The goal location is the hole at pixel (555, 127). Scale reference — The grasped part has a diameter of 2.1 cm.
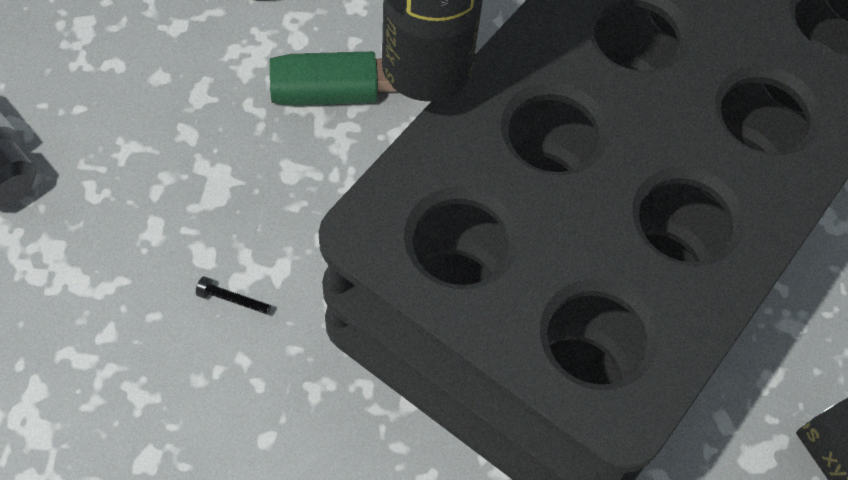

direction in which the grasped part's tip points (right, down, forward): [-0.05, 0.45, 0.89]
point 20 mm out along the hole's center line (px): [568, 79]
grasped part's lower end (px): [427, 64]
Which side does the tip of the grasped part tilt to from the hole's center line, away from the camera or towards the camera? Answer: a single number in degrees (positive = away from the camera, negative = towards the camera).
0
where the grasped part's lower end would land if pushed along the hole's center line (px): [424, 92]
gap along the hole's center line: 11.3 mm
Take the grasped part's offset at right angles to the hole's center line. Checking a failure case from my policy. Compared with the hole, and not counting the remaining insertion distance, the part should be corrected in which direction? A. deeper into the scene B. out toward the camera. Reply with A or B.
B
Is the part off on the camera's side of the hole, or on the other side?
the other side
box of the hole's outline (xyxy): [509, 89, 600, 167]
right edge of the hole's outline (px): [600, 135]
